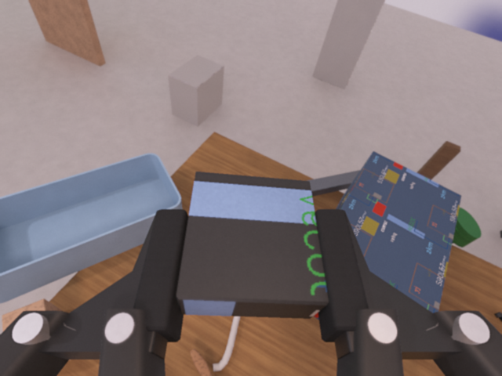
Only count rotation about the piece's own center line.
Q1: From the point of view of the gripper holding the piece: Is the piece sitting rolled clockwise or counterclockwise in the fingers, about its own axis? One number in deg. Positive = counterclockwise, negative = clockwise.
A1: -8
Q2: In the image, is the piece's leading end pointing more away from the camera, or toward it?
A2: Away
